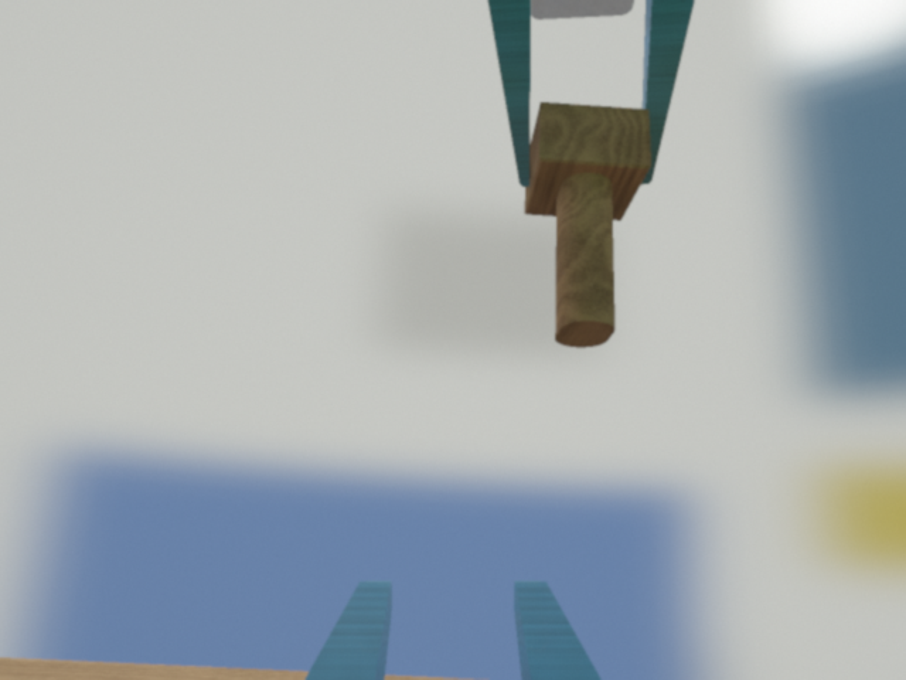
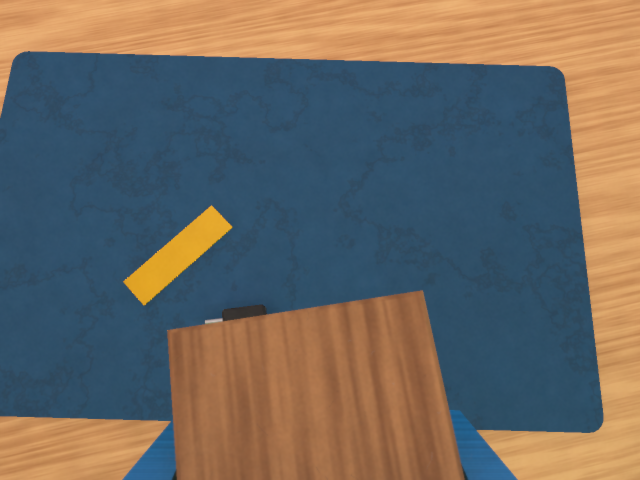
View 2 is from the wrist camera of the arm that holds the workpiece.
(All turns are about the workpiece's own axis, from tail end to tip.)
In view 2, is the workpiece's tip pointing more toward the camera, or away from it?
Away

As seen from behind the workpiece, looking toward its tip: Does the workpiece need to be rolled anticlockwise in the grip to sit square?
No
